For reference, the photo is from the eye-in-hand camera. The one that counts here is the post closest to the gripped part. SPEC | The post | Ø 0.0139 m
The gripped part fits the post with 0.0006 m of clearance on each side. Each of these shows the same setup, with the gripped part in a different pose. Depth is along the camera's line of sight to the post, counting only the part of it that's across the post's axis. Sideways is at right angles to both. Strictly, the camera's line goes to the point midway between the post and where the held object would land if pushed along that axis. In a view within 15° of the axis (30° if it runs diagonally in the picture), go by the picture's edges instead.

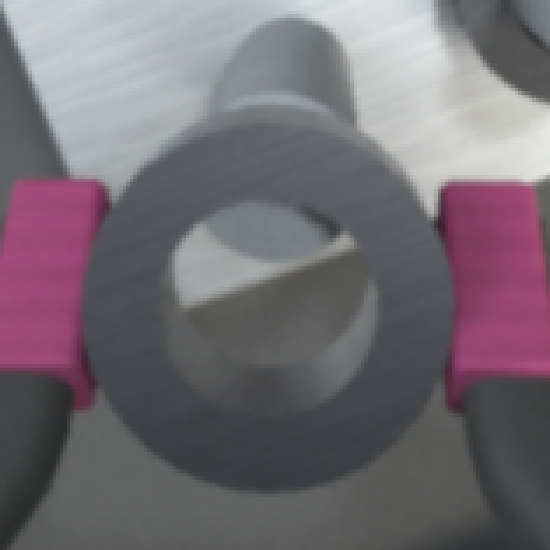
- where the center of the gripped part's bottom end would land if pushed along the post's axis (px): (273, 255)

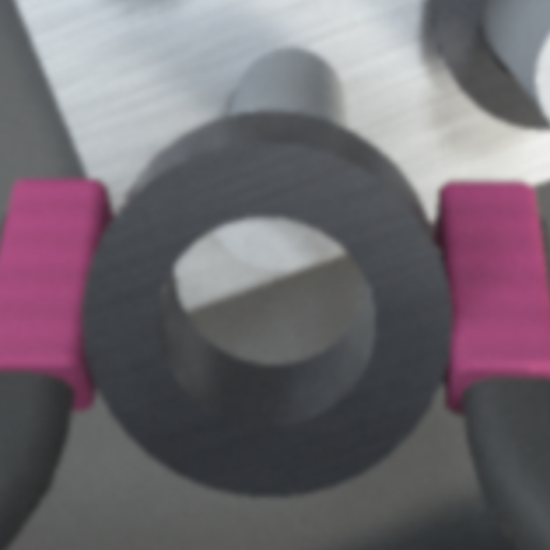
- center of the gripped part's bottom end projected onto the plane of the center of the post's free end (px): (280, 200)

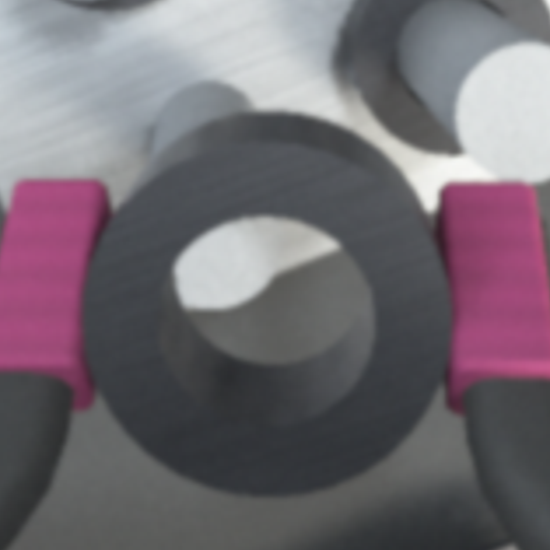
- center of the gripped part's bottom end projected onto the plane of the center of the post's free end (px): (258, 188)

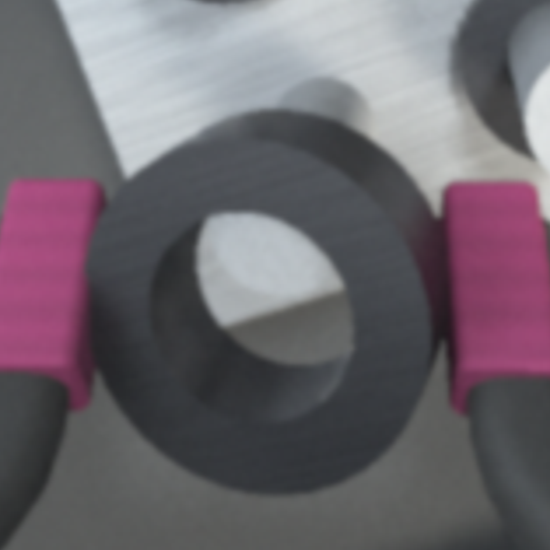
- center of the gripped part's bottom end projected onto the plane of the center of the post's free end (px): (321, 186)

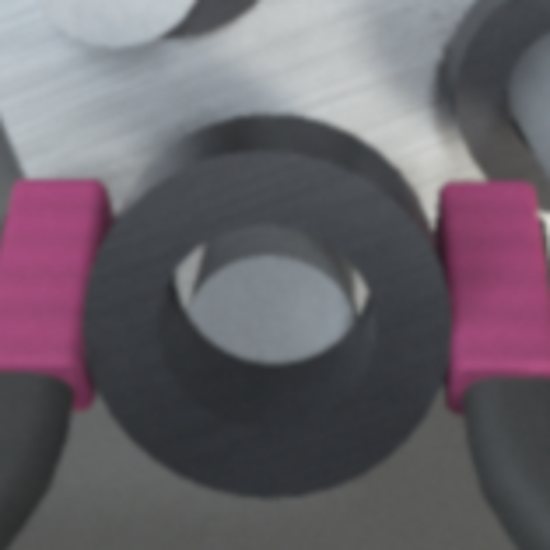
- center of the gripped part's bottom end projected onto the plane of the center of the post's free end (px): (272, 271)

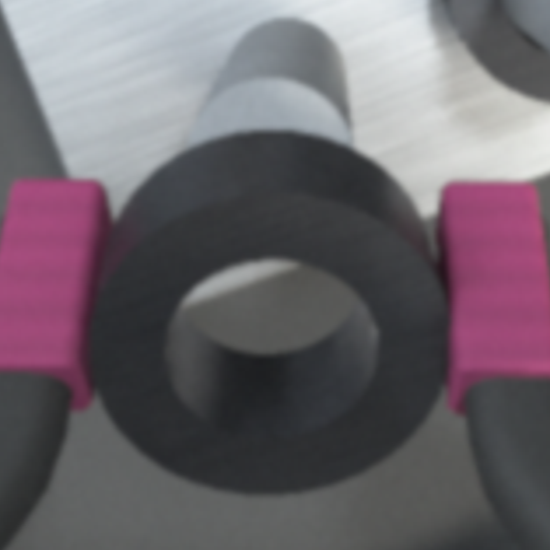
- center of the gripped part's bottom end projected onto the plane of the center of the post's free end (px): (271, 259)

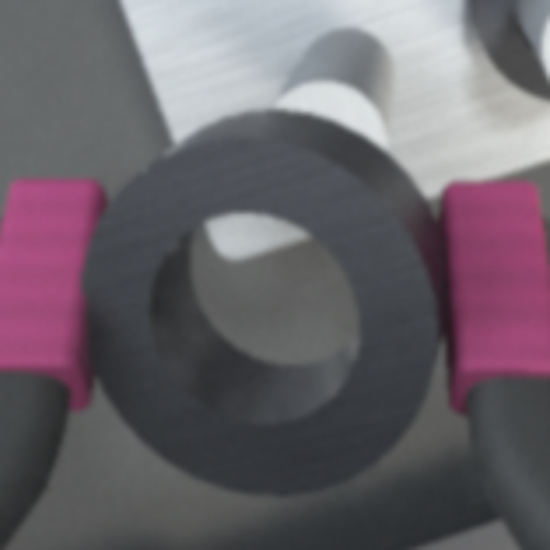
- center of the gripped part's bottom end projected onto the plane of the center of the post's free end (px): (325, 143)

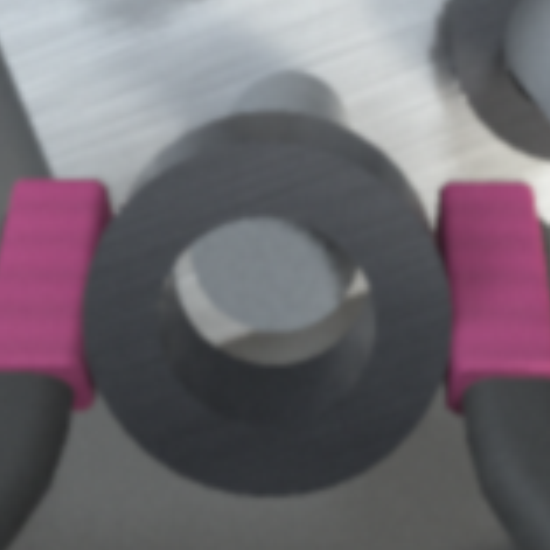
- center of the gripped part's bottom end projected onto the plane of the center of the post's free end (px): (275, 250)
